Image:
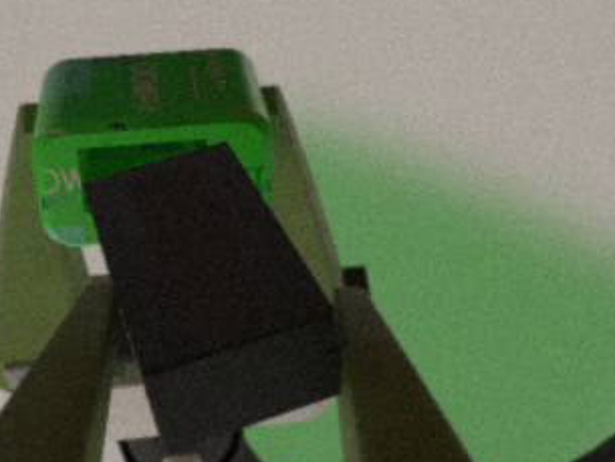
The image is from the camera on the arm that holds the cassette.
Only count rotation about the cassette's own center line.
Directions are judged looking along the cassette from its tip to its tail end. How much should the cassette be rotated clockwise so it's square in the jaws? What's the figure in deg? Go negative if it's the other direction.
-12
